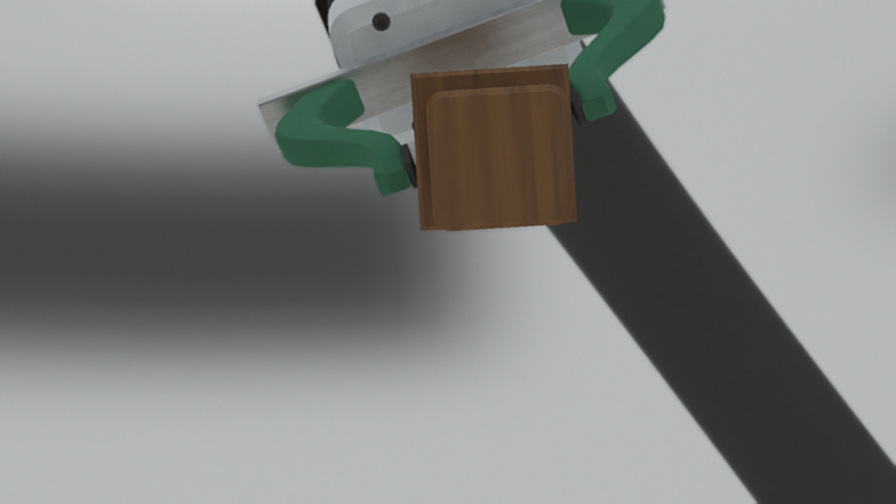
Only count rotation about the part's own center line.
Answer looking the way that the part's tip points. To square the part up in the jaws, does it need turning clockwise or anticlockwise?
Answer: Clockwise
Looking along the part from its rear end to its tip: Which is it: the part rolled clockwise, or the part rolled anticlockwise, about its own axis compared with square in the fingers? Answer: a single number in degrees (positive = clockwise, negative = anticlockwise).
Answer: -17
